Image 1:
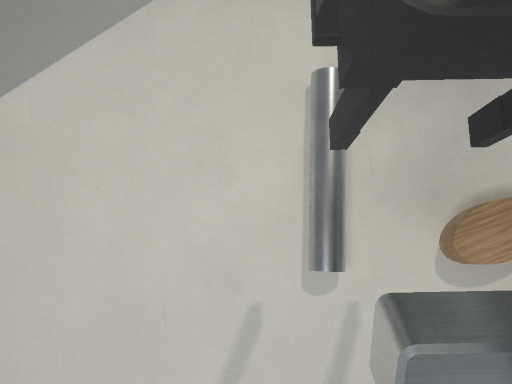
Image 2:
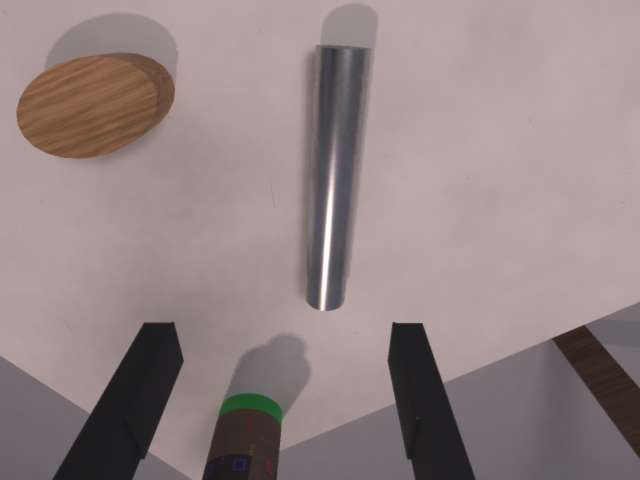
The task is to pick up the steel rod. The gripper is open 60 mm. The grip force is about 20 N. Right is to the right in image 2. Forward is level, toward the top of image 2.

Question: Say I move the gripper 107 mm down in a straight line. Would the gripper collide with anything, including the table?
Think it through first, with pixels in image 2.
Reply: Path of the gripper's tip: (284, 341) to (300, 194)
Height above the table: 145 mm to 38 mm
Nothing is in the way.
Answer: No.
